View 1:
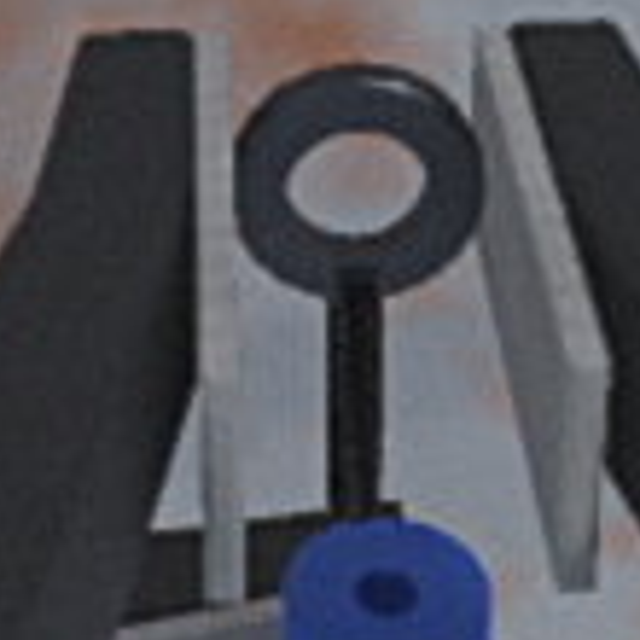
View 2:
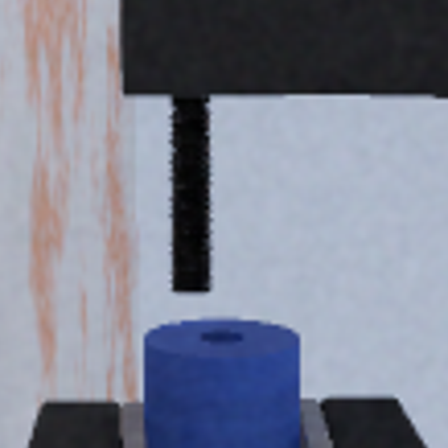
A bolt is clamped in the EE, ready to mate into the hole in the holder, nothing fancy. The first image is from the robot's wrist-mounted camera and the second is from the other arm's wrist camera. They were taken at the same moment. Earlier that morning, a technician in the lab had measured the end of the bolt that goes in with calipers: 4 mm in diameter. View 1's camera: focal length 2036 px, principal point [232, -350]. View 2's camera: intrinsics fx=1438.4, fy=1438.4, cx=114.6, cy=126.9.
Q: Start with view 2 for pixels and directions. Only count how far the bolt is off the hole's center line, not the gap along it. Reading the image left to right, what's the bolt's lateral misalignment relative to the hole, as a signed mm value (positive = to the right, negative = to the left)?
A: -3 mm

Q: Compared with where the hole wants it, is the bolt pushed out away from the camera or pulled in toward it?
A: Pulled in

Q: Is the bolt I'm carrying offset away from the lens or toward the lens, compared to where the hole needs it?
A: It's offset toward the lens.
